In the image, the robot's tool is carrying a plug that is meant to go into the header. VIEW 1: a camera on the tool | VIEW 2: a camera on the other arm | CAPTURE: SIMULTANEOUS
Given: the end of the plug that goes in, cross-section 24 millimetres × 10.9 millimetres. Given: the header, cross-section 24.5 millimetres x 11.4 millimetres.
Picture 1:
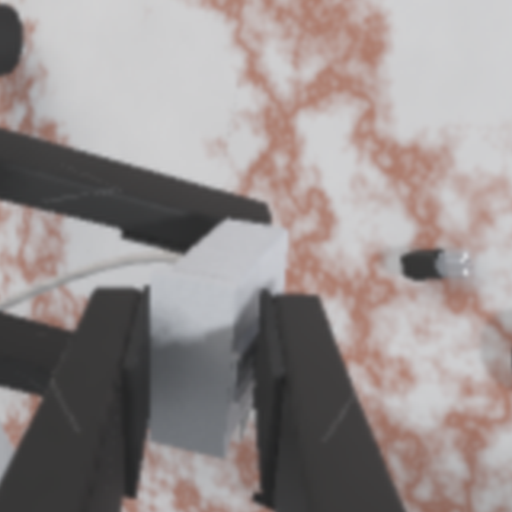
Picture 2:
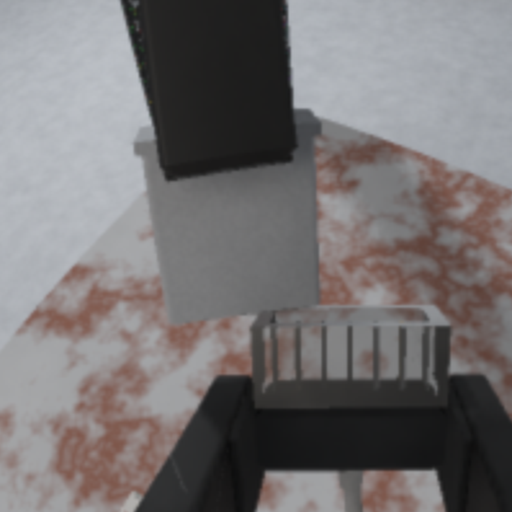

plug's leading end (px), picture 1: (251, 293)
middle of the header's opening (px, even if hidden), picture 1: (216, 369)
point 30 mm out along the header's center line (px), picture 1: (210, 479)
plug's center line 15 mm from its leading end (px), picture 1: (222, 328)
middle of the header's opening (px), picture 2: (349, 314)
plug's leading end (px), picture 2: (242, 300)
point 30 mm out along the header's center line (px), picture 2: (348, 123)
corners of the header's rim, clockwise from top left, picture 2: (276, 309), (422, 308), (431, 322), (269, 323)
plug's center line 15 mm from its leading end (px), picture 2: (233, 212)
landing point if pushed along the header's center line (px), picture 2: (243, 314)
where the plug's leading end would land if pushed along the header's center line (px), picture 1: (250, 286)
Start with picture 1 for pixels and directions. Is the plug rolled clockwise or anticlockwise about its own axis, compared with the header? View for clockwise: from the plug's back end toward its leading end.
anticlockwise
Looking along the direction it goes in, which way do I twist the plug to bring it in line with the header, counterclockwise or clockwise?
Twist it 11° clockwise.
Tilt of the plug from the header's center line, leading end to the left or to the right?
right
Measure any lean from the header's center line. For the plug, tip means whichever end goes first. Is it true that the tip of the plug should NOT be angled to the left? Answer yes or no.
no
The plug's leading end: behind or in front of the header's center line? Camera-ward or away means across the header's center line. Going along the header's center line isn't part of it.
in front
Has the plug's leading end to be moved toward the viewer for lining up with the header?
no
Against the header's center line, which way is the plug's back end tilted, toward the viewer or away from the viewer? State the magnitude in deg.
toward, 5 degrees
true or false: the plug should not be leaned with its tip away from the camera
true
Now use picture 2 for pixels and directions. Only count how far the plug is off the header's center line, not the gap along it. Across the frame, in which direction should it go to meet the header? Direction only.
right
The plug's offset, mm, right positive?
-17 mm
